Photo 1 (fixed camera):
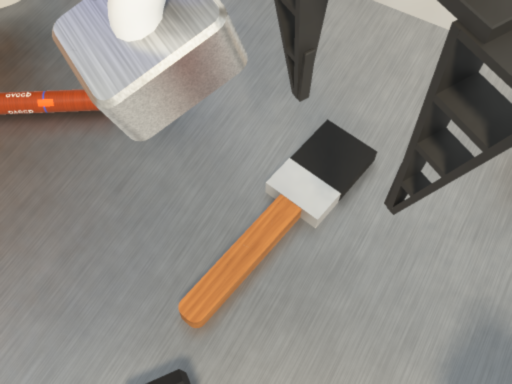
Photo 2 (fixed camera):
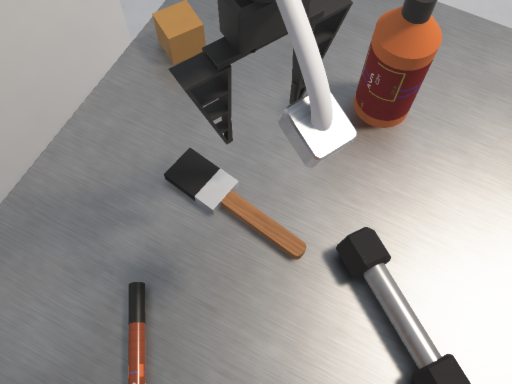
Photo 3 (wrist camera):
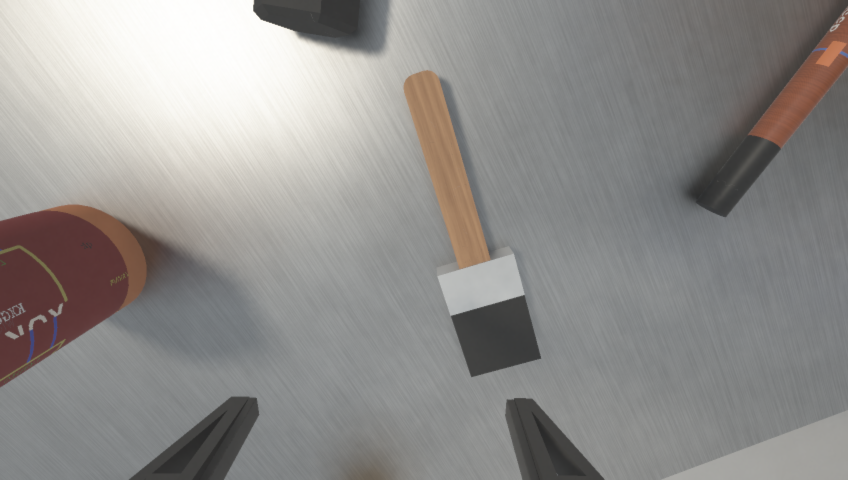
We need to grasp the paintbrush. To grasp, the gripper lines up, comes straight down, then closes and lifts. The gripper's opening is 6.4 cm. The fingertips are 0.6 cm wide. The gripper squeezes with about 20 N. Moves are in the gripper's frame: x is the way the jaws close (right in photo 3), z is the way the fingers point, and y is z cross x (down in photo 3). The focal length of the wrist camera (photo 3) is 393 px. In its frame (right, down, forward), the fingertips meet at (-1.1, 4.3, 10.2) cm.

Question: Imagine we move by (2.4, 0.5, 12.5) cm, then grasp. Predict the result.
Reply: A finger hits the paintbrush on the way in.

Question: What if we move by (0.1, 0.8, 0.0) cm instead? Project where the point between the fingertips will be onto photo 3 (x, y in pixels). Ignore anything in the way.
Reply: (387, 432)

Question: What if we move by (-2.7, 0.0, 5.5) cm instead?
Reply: (325, 307)

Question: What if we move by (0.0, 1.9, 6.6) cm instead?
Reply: (398, 333)

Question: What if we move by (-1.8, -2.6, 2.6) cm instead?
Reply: (331, 274)

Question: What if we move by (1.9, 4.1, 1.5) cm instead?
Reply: (446, 476)

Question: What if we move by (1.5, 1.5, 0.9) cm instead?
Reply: (438, 427)

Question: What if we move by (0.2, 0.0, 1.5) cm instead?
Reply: (395, 369)

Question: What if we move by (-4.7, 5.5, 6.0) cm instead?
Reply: (293, 411)
